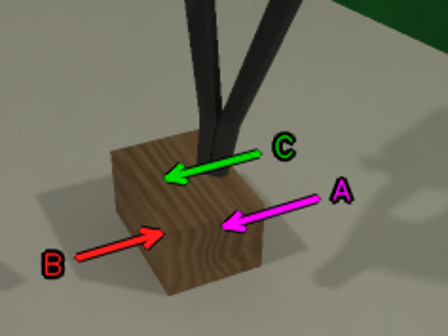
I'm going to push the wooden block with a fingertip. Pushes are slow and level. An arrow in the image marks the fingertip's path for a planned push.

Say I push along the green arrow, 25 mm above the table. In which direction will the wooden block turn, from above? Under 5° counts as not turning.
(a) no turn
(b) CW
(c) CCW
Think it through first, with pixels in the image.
The push goes from [257, 153] to [168, 177].
In the image, it goes mostly left.
The center of mass is at [185, 208].
The push's line passes above the center of mass.
Pushing left, above the center of mass, turns it counterclockwise.
Answer: c
